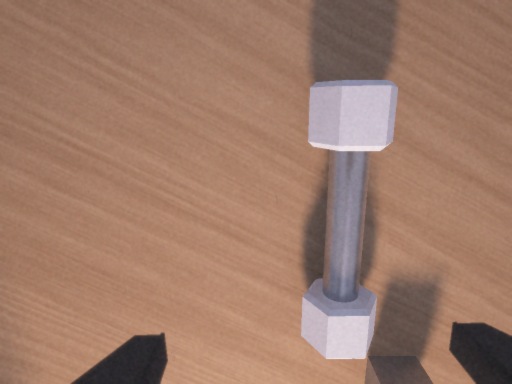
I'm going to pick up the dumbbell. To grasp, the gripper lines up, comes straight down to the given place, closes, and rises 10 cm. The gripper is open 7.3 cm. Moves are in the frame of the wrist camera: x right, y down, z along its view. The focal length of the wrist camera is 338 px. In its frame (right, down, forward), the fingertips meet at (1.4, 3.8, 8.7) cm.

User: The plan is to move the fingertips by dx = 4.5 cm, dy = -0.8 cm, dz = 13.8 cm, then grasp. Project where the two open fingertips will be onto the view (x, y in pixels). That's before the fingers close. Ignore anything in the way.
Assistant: (289, 240) and (398, 236)

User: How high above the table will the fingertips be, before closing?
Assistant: 1.9 cm

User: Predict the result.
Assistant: It's held firmly, and lifts cleanly.

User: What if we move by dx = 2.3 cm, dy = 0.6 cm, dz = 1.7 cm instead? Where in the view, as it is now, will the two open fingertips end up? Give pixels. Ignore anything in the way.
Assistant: (257, 340) and (495, 331)

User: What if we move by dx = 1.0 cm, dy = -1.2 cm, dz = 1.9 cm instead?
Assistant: (213, 280) and (445, 272)

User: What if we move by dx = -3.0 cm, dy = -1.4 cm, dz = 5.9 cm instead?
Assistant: (133, 252) and (302, 246)

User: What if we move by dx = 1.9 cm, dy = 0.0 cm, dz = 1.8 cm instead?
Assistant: (242, 319) and (477, 311)

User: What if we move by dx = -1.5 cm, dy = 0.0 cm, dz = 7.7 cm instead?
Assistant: (177, 273) and (328, 268)
